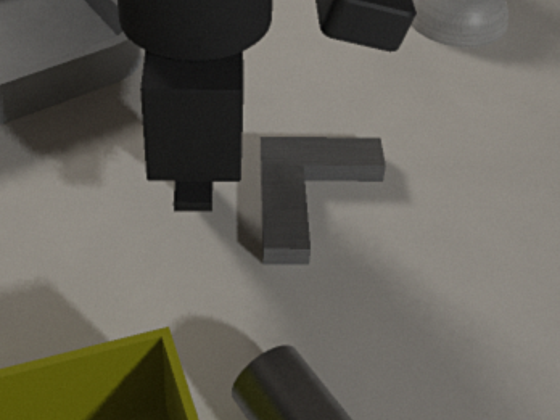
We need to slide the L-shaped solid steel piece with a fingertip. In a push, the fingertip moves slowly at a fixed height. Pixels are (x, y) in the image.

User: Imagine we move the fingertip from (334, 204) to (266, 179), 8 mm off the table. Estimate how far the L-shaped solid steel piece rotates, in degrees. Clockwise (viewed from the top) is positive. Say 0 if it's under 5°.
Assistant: 17
